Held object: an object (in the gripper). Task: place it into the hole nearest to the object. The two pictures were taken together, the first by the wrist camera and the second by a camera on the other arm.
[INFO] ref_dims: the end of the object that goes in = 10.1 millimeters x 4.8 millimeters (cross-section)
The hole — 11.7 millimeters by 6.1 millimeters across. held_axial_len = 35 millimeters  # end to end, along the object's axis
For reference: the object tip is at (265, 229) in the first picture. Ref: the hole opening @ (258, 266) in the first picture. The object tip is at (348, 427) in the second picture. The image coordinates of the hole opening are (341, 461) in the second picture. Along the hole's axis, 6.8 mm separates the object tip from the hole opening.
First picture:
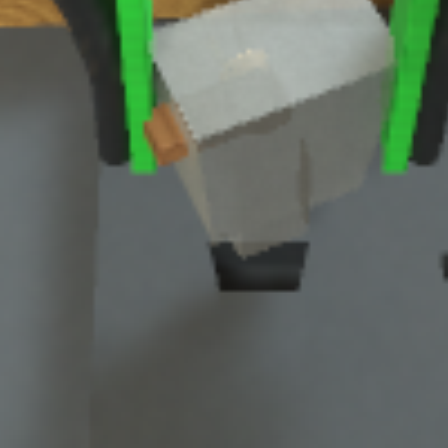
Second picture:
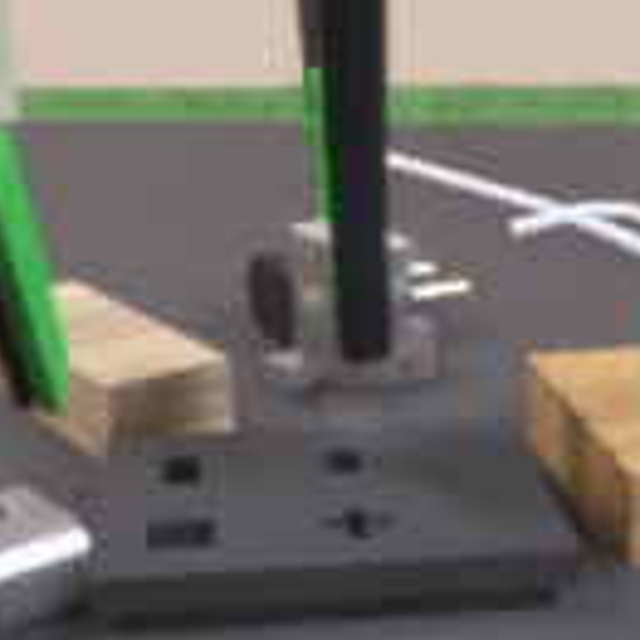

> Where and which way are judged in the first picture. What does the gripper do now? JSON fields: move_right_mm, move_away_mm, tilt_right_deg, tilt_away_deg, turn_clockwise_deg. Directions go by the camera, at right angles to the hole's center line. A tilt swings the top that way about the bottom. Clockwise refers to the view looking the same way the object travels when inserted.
{"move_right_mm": -0.6, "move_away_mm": -1.3, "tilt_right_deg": 0, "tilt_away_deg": -2, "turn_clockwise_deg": 24}
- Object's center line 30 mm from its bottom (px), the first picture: (272, 78)
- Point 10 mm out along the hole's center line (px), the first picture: (260, 226)
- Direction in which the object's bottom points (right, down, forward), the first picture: [0.00, 0.56, 0.83]
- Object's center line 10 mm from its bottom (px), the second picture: (349, 373)
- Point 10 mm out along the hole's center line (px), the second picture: (340, 409)
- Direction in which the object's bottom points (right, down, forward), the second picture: [-0.01, 0.95, 0.31]
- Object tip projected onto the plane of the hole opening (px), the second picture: (349, 462)
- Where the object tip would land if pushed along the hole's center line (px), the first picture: (264, 256)
